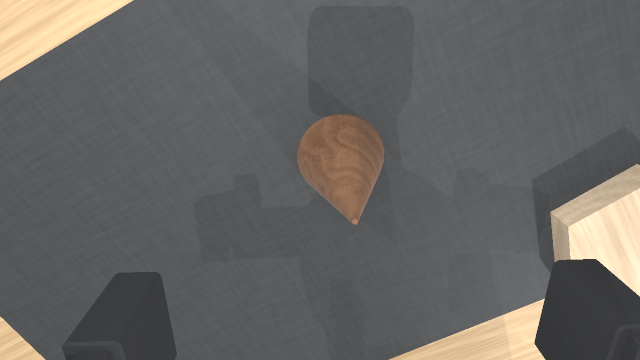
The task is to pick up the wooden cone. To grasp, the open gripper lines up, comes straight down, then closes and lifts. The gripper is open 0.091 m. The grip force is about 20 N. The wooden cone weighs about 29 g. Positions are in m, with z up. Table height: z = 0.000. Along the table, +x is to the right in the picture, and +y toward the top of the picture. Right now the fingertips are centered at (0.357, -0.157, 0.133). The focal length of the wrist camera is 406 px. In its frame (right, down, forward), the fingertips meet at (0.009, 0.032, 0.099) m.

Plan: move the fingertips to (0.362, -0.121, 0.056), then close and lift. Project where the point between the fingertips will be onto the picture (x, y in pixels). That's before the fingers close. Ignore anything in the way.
(350, 98)

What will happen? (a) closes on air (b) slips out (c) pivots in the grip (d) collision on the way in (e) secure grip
a

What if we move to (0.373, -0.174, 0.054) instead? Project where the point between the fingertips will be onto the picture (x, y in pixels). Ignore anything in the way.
(372, 218)

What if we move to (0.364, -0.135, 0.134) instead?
(393, 232)
